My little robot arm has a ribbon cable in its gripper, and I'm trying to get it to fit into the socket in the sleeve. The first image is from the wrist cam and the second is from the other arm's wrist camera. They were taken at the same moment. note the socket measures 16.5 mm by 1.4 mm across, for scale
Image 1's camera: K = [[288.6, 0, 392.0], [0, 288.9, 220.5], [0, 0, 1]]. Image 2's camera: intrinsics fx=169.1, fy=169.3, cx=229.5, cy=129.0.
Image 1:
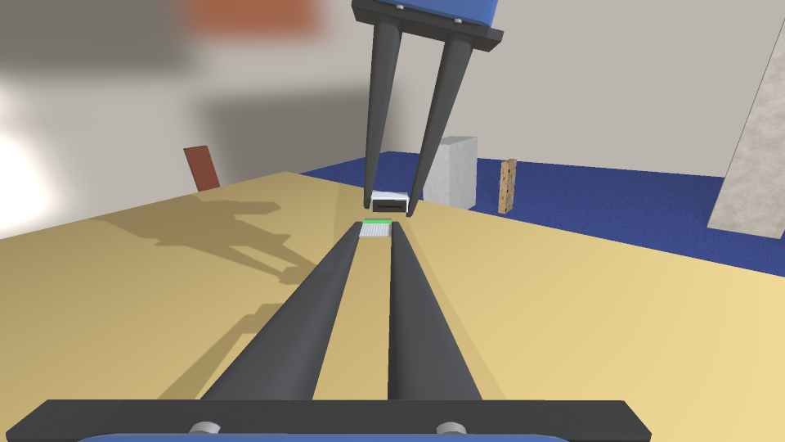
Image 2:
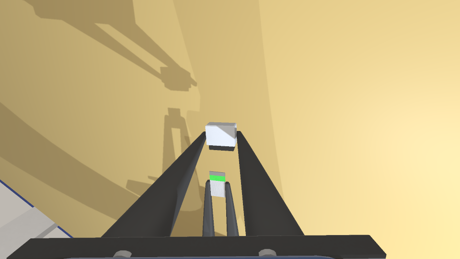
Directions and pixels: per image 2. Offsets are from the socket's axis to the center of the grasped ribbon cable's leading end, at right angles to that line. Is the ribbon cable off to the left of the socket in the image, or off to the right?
It's off to the left.
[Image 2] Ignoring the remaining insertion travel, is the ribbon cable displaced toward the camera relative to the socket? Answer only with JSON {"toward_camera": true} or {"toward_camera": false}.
{"toward_camera": false}
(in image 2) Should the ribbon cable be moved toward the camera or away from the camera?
toward the camera
